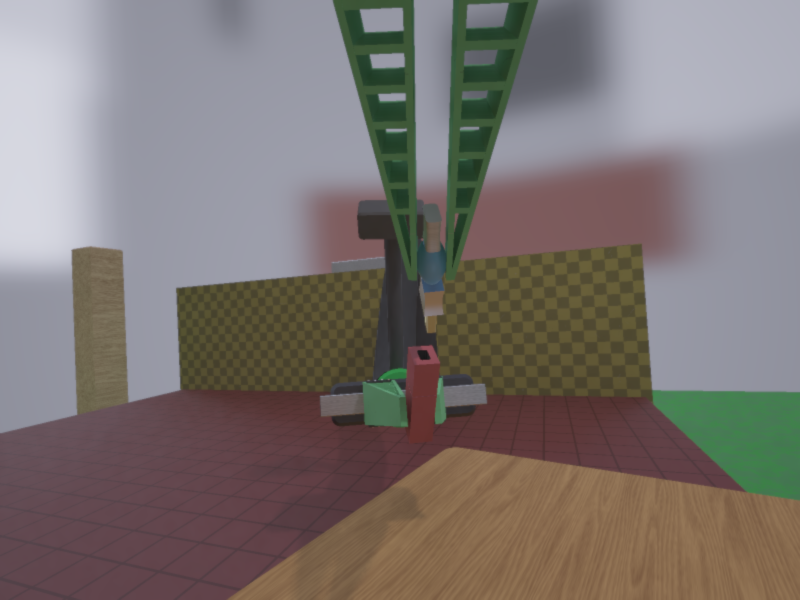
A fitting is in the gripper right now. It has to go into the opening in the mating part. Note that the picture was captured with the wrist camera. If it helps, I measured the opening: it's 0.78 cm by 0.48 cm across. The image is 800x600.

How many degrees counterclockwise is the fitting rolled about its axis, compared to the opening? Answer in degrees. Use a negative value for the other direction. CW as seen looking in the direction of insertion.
-5

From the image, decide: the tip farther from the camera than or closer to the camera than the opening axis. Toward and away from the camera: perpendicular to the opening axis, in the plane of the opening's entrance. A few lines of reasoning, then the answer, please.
Tip at (430, 326), opening at (423, 354)
Gap along the axis ≈ 12.0 mm
Pushed straight in, it lands at (428, 351)
Its miss has a component of 4.3 px farther from the camera
Scale that way ≈ 1.26 px/mm
Offset = 4.3 / 1.26 = 3.4 mm
=> farther

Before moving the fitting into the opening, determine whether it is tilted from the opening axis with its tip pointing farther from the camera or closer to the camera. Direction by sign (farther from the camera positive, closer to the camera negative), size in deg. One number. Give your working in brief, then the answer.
If it were straight, the fitting would be seen about 61° from end-on
It's seen about 41° from end-on
Its rear end leans 61 - 41 = 20° closer to the camera, so its tip points farther from the camera
=> 20

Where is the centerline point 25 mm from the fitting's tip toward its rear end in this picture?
(431, 283)

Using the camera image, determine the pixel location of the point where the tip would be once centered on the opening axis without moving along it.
(425, 330)

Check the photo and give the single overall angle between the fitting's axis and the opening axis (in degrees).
21
